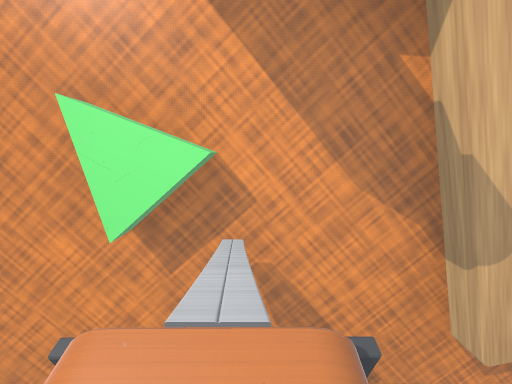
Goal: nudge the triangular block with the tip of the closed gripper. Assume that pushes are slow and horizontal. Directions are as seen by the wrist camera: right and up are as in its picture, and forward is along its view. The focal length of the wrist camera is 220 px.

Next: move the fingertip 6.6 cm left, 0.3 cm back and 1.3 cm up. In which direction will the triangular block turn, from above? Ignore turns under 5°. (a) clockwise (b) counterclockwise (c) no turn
a
